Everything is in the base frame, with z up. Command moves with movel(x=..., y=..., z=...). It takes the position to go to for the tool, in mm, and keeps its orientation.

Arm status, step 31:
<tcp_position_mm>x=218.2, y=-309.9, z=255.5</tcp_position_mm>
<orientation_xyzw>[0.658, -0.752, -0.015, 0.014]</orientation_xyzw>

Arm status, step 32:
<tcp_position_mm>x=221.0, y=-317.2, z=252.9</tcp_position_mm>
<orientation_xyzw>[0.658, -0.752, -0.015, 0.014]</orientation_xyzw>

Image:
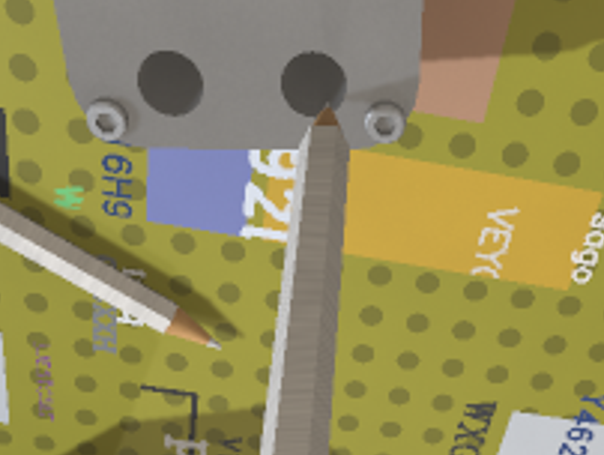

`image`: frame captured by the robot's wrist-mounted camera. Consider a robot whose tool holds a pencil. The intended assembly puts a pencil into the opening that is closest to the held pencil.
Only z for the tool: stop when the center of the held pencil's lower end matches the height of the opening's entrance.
movel(x=221.0, y=-317.2, z=250.7)

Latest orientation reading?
[0.658, -0.752, -0.015, 0.014]
